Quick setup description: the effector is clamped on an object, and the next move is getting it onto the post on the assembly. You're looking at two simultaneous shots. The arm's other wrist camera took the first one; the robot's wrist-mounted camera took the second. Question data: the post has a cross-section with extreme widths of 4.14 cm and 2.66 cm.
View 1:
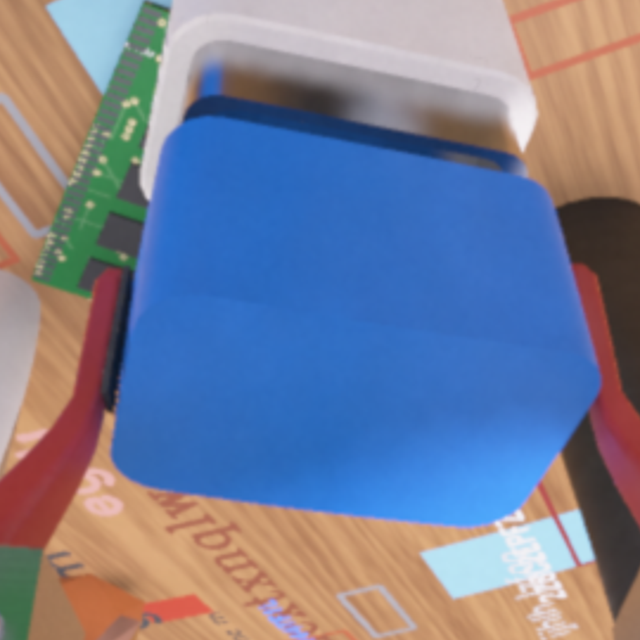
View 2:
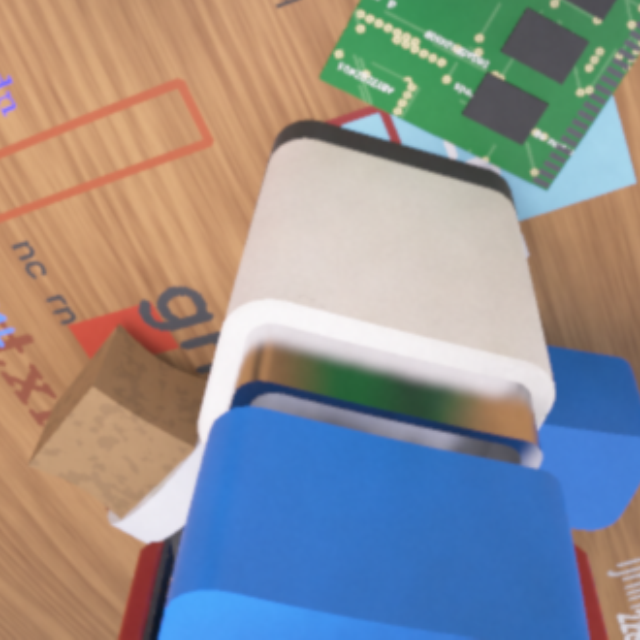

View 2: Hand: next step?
It's lined up and straight, so guide it straight on.
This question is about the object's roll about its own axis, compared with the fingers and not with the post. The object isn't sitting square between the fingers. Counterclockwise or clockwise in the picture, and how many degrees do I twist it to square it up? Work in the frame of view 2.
Counterclockwise, 16°
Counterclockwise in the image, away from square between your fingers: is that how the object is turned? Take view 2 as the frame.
No
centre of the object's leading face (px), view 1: [340, 247]
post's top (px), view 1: [338, 211]
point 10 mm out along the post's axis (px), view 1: [341, 268]
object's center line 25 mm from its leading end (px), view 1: [349, 417]
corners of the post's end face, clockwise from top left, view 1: [189, 88], [537, 158], [463, 312], [152, 260]
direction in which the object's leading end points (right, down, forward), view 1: [-0.03, -0.62, 0.78]
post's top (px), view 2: [369, 480]
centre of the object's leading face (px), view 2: [368, 517]
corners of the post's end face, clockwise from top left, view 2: [238, 373], [551, 445], [477, 562], [202, 504]
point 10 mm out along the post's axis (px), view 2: [367, 537]
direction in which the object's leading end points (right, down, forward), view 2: [0.03, -0.44, 0.90]
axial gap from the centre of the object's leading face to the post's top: 6.5 mm
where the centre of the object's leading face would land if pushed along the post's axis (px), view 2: [370, 480]
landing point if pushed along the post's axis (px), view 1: [338, 211]
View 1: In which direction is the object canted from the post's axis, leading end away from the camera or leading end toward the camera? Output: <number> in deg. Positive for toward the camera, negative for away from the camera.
0
